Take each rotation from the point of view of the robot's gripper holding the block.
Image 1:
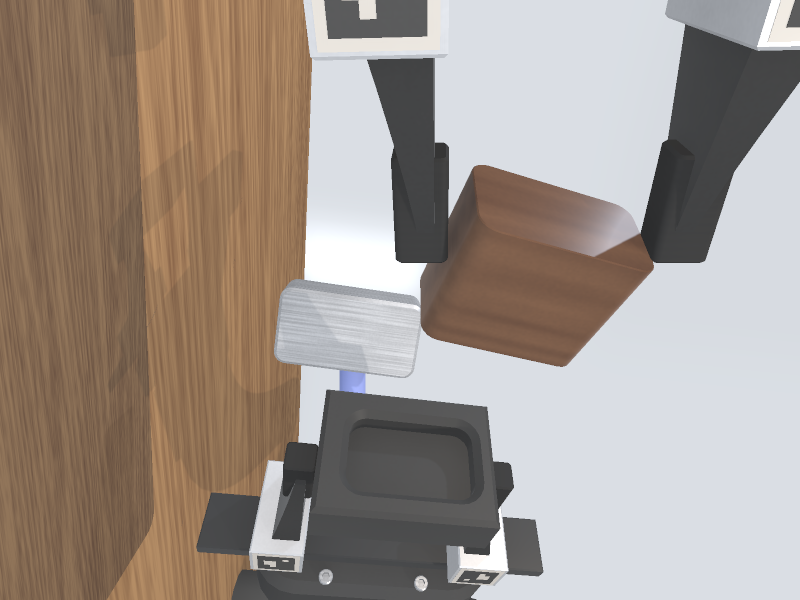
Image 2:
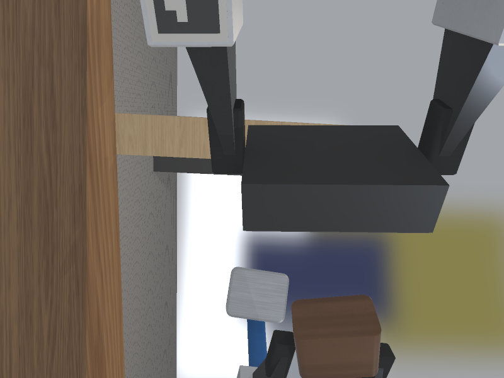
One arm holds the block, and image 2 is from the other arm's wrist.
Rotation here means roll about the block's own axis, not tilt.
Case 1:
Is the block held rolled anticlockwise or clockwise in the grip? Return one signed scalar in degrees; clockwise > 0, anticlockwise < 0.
-2
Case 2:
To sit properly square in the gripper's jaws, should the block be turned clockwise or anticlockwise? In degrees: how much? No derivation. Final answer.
Clockwise, 2°
